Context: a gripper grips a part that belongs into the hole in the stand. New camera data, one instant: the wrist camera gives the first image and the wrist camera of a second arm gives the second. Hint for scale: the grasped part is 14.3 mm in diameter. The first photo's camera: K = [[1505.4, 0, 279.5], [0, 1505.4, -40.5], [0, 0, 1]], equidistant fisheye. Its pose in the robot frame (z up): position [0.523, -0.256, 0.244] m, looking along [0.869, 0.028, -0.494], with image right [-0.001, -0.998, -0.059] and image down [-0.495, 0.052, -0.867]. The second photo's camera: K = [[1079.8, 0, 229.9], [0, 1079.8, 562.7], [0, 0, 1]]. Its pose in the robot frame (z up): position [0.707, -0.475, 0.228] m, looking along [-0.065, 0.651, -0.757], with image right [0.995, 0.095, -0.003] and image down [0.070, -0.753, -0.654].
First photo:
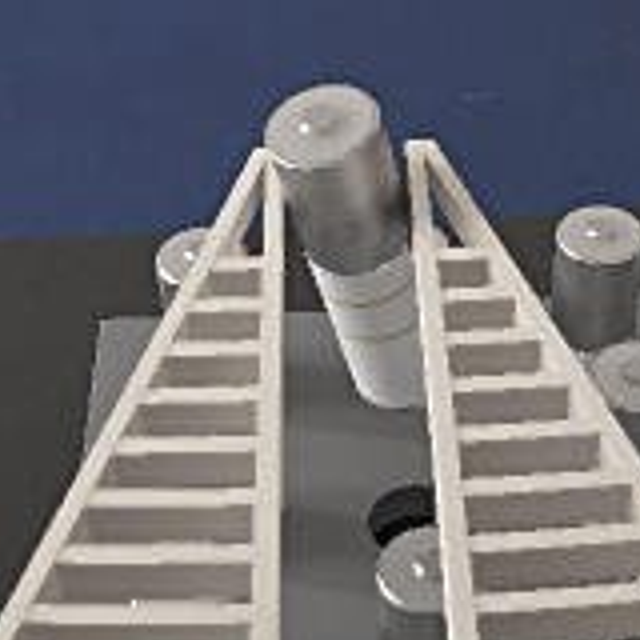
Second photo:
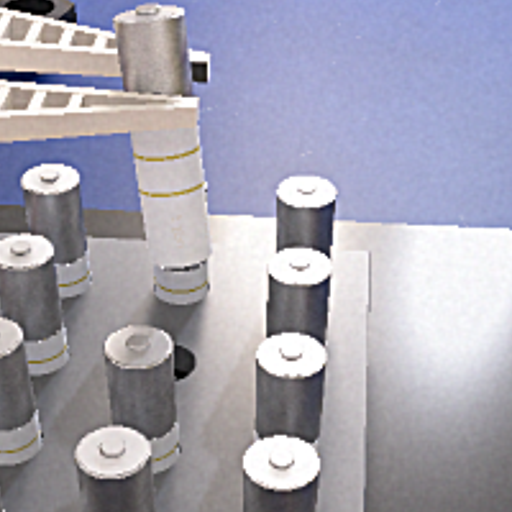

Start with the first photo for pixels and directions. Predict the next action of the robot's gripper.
Tilt the part's back end 11.1 degrees to the right and 7.7 degrees away from the viewer, pivoting on its lower end. Move the part 0.2 cm to the right and 0.5 cm toward the viewer. Then push it straight in.
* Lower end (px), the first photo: (404, 369)
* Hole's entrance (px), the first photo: (416, 521)
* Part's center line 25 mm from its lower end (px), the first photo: (366, 257)
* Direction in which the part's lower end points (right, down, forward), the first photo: [0.26, 0.77, 0.58]
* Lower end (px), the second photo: (181, 256)
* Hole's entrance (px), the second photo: (165, 362)
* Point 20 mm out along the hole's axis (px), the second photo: (161, 294)
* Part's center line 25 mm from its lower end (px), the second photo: (165, 142)
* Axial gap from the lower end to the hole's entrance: 2.9 cm
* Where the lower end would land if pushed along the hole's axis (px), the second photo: (185, 360)
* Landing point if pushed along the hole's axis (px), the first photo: (405, 498)

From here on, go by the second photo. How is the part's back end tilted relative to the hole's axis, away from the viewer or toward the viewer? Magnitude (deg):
12.6 degrees away

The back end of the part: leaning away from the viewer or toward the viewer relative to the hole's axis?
Away

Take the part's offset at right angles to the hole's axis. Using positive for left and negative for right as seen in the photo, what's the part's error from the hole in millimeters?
-5 mm

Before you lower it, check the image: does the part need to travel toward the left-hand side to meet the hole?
Yes
